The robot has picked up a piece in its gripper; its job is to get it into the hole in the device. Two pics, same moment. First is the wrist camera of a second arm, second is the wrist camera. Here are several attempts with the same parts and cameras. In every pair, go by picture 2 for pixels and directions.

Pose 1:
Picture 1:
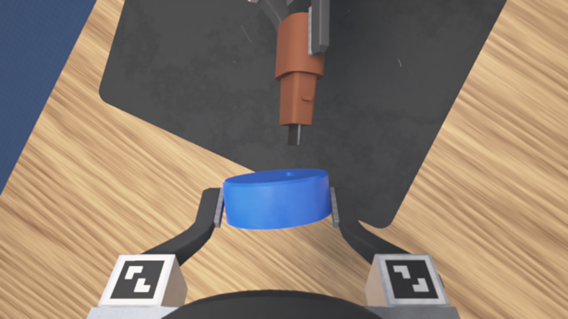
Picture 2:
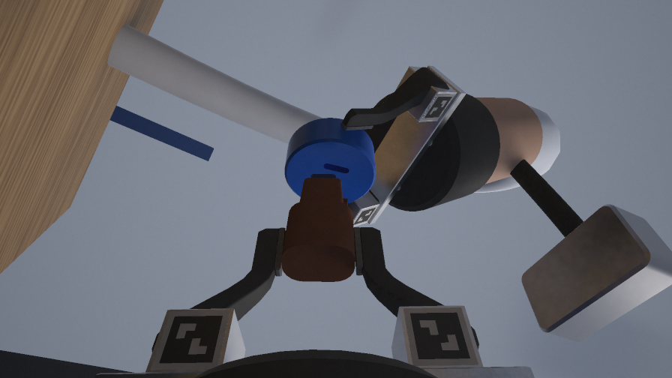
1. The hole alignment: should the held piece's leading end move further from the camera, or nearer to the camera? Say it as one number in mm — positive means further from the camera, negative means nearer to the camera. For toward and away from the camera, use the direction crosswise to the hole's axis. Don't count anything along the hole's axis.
5.5
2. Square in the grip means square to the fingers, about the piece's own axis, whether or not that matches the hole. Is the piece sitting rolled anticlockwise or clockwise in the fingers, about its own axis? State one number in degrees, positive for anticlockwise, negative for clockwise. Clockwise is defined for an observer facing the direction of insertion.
0
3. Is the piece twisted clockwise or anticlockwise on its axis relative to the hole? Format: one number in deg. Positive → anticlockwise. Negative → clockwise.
17
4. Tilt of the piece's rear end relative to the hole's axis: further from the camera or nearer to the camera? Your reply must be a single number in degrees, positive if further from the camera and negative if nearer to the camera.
-9
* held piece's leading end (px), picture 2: x=323, y=175

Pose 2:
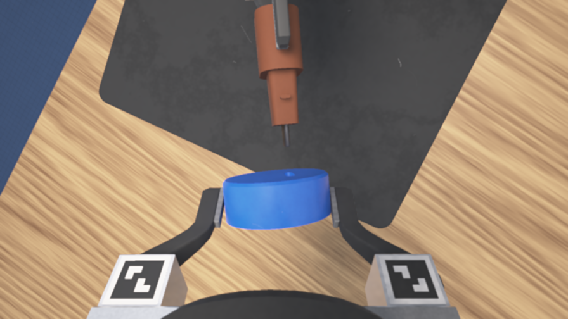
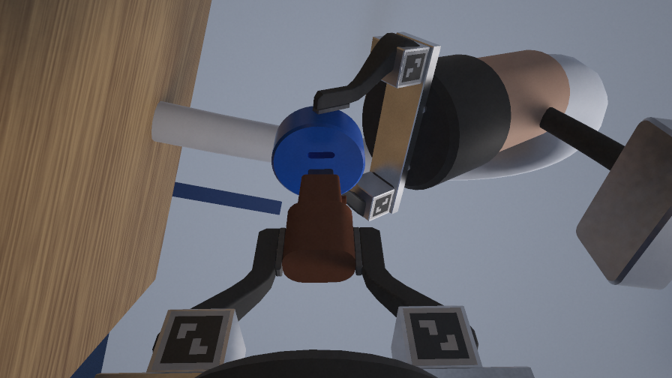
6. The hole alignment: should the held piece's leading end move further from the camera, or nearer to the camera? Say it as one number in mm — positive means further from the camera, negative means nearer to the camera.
0.0
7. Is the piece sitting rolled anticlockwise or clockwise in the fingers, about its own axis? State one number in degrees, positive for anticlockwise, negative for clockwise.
0
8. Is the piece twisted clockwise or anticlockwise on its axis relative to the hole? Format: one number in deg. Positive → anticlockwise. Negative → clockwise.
0
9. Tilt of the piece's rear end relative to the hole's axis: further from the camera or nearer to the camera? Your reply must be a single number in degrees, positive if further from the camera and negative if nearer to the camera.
0
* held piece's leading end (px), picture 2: x=320, y=170

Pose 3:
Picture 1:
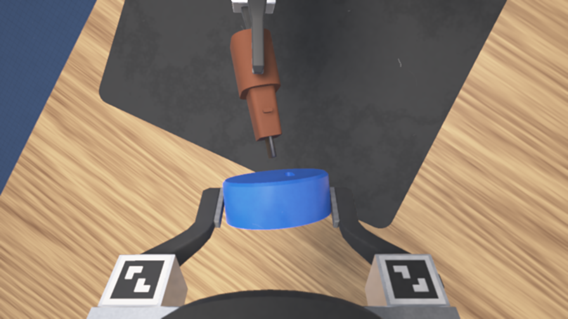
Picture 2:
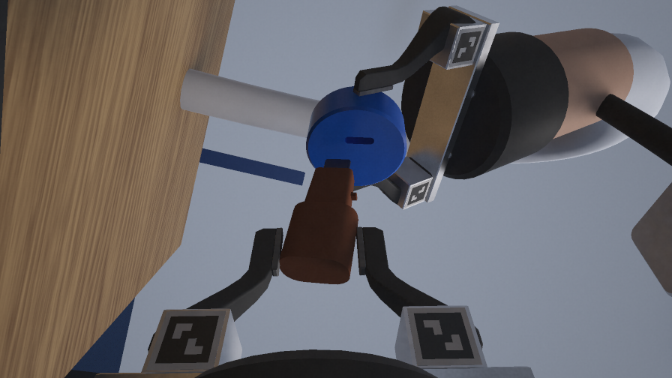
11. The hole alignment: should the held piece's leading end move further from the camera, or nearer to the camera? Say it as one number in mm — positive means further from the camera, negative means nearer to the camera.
-5.6
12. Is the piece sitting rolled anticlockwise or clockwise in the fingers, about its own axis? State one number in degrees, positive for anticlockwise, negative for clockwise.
8
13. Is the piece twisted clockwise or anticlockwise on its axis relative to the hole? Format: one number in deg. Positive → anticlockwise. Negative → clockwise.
7
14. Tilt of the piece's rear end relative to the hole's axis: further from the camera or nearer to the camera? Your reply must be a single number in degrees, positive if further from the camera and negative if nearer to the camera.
6
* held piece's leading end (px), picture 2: x=338, y=160

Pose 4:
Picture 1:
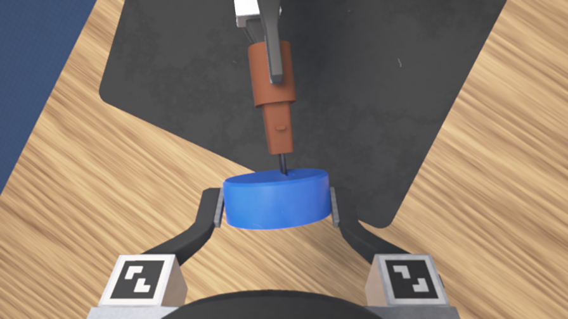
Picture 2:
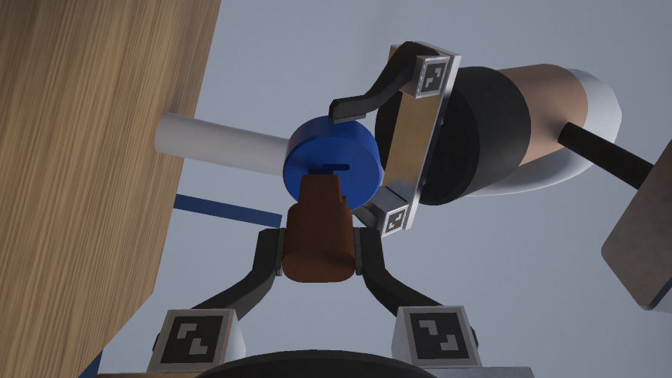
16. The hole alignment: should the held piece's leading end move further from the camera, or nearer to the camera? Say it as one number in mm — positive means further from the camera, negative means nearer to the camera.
-1.7
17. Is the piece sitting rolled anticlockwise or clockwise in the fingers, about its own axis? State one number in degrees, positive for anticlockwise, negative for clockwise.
0
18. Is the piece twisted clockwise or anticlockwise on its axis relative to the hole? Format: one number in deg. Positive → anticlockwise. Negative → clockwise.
1
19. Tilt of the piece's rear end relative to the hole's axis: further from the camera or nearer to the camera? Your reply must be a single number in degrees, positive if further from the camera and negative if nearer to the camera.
2
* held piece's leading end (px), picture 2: x=320, y=170

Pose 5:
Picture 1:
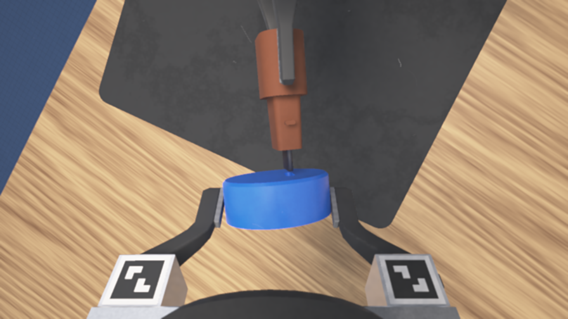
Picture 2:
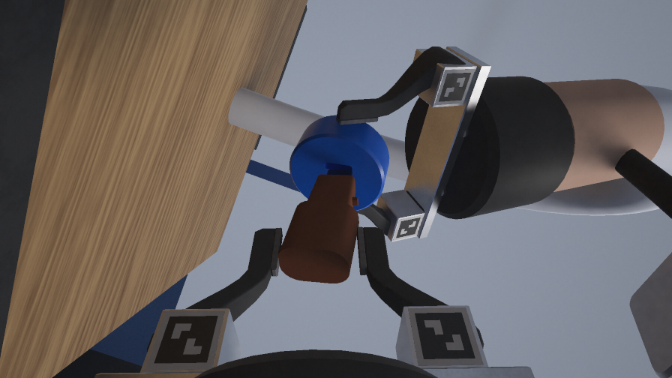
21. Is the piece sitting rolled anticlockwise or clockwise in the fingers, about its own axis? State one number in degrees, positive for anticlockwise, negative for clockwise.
6
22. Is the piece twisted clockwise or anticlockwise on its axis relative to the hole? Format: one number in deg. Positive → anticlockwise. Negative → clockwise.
6
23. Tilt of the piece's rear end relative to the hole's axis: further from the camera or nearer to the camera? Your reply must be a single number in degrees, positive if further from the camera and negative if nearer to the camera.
-1
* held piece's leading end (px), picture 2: x=340, y=171

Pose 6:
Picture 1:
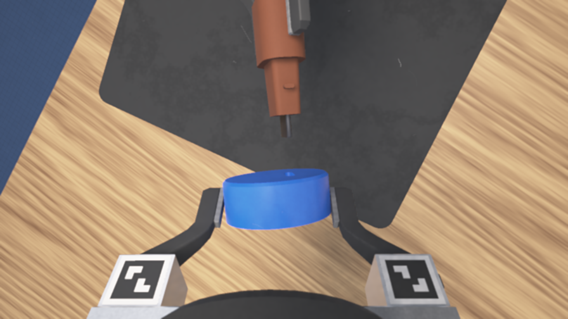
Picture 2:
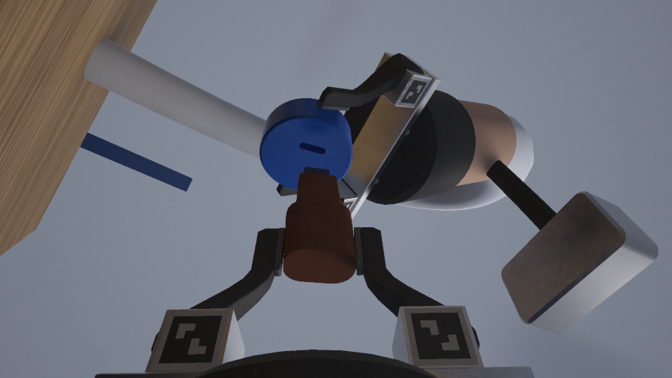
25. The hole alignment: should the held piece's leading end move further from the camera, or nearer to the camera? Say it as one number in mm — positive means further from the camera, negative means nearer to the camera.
-0.6
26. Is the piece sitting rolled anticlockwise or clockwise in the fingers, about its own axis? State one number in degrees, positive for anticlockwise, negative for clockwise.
-11
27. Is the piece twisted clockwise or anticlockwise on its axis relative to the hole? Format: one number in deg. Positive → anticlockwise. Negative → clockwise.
8
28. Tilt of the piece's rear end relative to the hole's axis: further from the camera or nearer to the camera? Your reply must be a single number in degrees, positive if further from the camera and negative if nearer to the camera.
1
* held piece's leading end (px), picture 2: x=316, y=169
